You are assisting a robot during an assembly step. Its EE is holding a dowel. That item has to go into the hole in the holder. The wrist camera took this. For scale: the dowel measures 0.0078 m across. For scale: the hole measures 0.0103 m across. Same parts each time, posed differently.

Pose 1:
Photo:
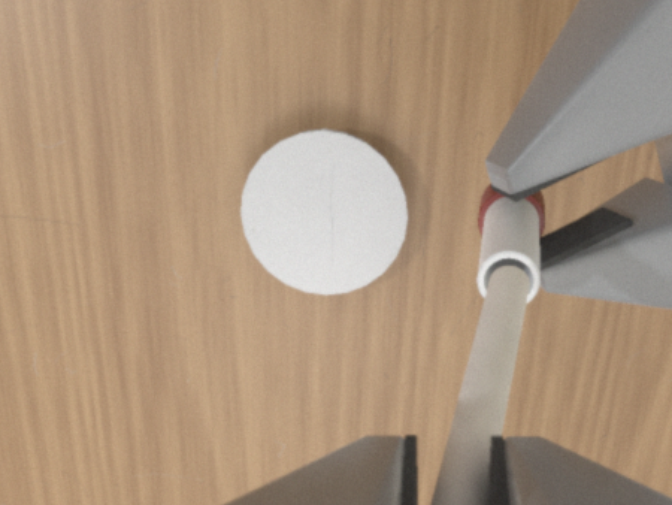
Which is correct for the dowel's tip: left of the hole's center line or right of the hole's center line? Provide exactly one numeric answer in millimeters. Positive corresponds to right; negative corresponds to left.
0
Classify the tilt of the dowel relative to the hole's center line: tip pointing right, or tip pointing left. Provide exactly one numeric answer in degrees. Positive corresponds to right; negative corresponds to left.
5
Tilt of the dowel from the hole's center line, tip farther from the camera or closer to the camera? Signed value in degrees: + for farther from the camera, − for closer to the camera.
-5
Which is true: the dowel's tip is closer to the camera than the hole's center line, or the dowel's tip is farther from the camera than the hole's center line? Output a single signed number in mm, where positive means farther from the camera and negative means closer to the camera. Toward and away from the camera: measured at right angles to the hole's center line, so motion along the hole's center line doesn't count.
-5
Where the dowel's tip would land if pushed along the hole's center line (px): (510, 258)

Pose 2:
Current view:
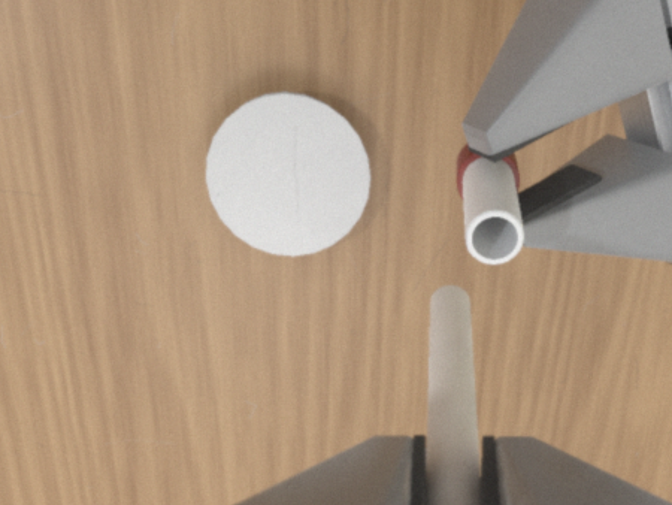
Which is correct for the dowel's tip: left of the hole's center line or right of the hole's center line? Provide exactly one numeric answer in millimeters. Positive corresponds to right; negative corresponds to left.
-10
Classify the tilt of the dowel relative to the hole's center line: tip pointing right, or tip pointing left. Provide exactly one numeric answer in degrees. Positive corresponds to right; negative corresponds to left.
0
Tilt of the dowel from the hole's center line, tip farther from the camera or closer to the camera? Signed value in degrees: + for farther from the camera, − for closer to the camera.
3
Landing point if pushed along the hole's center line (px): (449, 240)

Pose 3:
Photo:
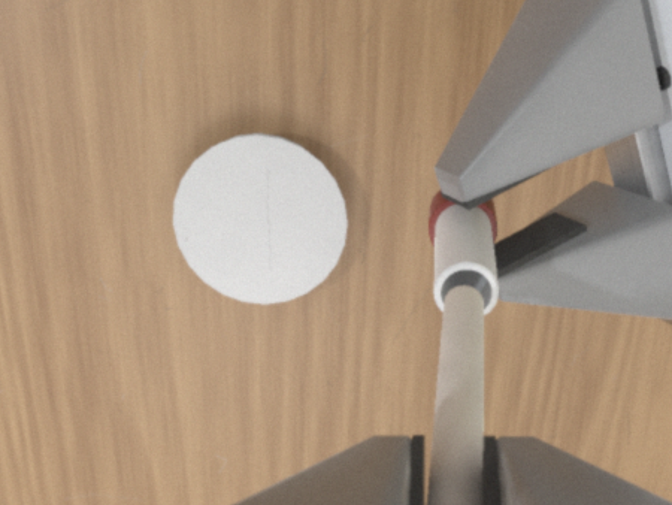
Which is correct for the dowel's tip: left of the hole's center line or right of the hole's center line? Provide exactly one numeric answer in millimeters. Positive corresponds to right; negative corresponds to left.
-1
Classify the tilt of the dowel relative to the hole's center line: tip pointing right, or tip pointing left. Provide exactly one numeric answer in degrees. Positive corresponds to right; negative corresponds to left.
2
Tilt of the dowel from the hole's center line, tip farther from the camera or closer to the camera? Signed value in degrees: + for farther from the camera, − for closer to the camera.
0
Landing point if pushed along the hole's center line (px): (463, 293)

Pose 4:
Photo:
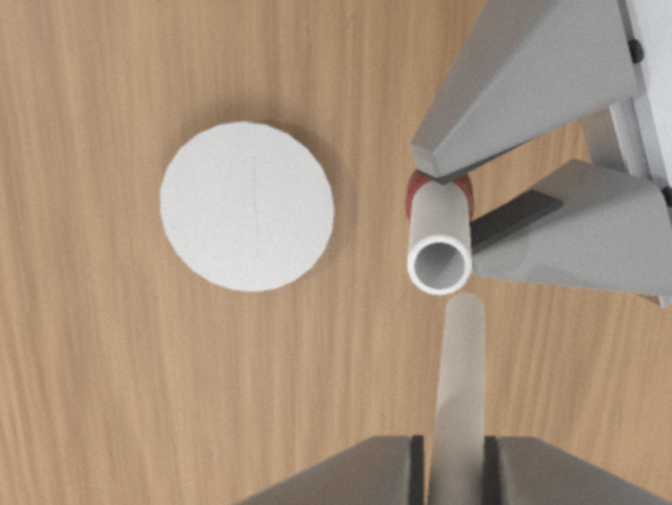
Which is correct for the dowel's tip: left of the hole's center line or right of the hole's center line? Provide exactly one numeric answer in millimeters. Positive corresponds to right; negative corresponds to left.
5
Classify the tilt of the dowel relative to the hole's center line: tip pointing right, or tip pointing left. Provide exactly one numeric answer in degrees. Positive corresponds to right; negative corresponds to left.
3
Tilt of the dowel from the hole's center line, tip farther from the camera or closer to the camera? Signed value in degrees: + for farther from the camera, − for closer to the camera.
2
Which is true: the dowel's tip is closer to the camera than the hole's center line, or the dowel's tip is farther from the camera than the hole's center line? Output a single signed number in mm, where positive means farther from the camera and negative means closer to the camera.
6
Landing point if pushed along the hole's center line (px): (464, 292)

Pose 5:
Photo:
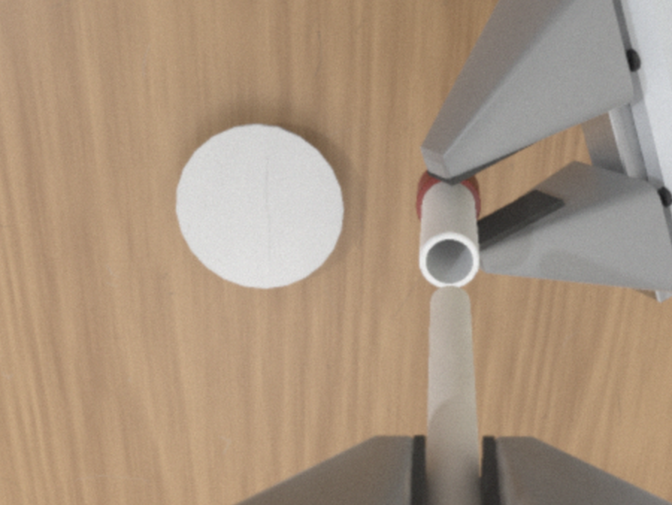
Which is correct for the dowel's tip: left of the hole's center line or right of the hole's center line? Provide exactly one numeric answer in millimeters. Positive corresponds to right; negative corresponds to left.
0
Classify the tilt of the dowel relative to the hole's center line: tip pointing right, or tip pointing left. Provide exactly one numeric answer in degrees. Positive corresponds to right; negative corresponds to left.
0
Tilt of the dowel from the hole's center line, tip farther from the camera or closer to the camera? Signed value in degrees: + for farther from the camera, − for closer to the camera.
0
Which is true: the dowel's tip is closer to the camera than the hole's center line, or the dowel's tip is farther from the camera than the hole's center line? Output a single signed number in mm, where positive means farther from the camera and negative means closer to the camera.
0
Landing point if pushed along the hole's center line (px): (449, 261)

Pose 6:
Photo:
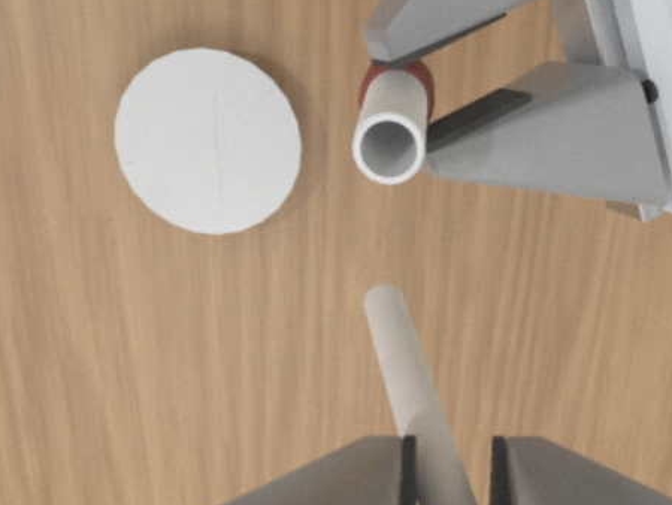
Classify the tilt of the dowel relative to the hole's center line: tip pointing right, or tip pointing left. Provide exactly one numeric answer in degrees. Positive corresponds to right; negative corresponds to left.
-11
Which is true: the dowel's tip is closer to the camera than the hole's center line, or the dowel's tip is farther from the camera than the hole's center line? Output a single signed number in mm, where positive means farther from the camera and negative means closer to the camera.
28
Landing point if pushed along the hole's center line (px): (384, 294)

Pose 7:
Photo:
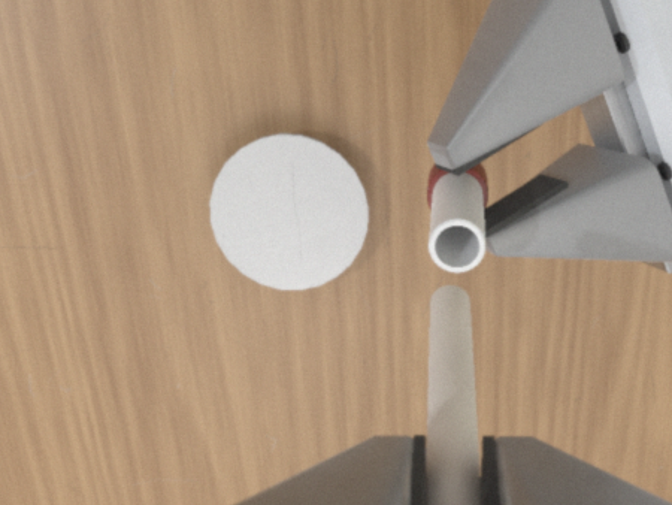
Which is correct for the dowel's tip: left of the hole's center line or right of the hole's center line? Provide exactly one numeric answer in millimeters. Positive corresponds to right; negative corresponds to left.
-1
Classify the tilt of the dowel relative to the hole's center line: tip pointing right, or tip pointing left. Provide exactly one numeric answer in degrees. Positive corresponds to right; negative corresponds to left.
-1
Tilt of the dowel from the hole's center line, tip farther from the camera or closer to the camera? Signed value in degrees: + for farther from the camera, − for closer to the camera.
0
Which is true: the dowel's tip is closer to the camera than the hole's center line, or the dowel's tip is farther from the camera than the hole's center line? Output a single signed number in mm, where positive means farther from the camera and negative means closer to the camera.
-2
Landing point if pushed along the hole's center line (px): (451, 238)
